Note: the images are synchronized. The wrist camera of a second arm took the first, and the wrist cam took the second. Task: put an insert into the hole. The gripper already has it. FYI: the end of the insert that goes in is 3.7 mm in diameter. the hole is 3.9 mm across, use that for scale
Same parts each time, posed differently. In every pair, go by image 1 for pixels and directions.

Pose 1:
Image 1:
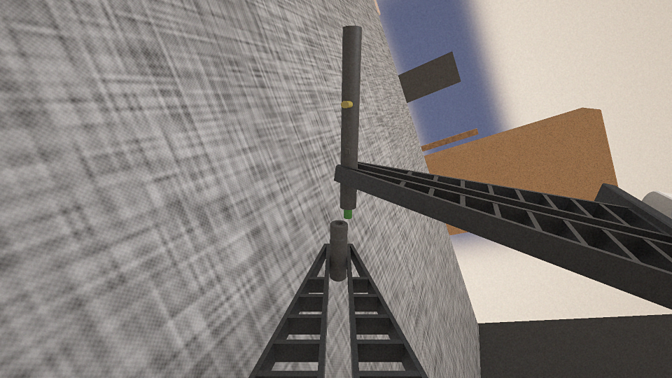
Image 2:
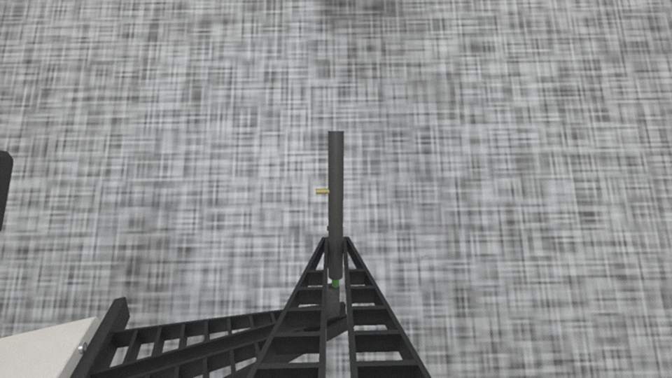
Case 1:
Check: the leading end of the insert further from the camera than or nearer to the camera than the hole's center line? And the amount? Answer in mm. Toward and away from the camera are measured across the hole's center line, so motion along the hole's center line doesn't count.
further, 0.5 mm
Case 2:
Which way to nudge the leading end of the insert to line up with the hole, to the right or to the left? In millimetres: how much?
left, 4.0 mm

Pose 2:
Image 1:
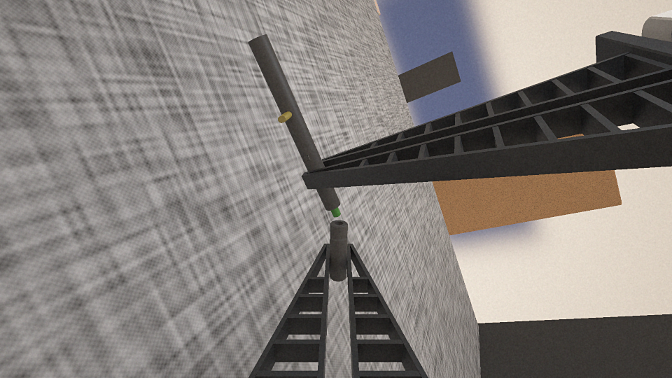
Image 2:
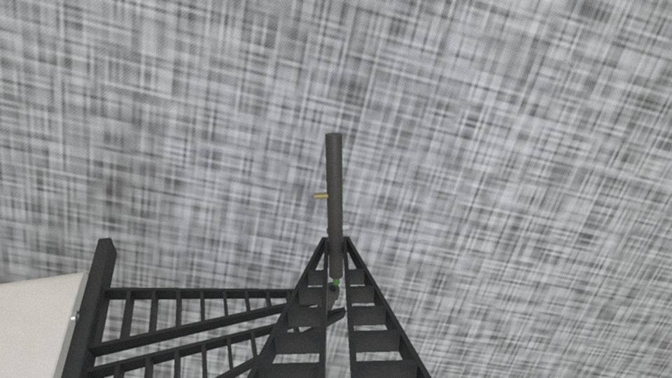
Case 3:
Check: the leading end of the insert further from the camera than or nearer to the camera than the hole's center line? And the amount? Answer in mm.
further, 1.6 mm
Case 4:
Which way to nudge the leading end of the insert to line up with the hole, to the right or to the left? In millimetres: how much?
right, 0.8 mm

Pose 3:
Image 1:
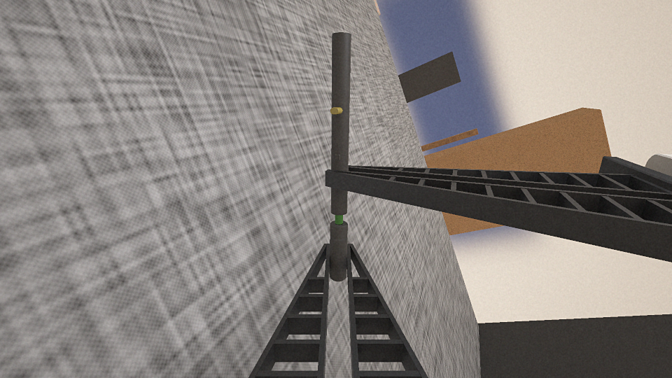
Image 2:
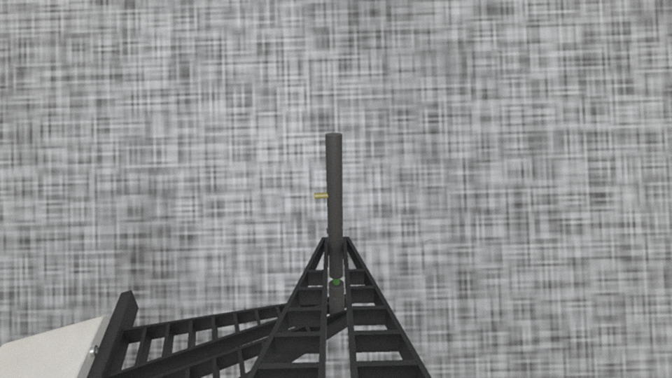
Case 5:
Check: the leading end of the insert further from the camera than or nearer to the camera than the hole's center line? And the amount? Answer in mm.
0.0 mm
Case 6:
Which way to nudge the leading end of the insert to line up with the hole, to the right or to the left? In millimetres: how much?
0.0 mm

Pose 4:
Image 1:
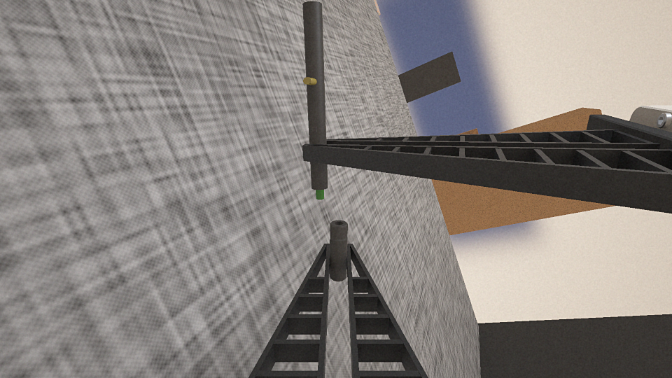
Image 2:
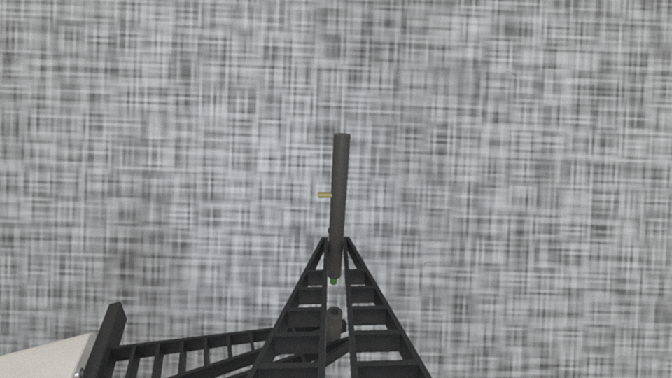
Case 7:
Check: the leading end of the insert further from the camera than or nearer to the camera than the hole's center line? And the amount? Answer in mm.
further, 2.4 mm
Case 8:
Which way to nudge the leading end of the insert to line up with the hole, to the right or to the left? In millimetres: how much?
right, 8.5 mm
